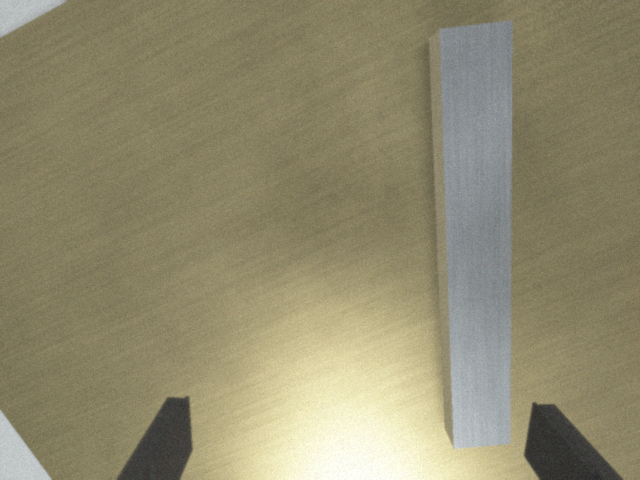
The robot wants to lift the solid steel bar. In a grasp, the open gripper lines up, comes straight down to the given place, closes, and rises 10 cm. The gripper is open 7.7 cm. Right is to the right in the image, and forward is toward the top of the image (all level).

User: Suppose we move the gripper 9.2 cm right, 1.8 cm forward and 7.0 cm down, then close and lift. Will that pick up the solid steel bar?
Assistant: No.

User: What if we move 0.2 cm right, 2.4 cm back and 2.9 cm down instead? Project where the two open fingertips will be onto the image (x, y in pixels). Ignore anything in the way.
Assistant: [235, 426] and [478, 430]

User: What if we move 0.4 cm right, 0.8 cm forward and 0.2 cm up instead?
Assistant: [201, 398] and [553, 404]

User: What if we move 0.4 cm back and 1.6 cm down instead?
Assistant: [211, 396] and [495, 401]

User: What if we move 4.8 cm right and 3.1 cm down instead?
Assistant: [381, 353] and [632, 358]

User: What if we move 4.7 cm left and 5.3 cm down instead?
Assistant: [109, 321] and [321, 325]

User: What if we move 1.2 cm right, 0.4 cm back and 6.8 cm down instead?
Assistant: [278, 315] and [468, 318]
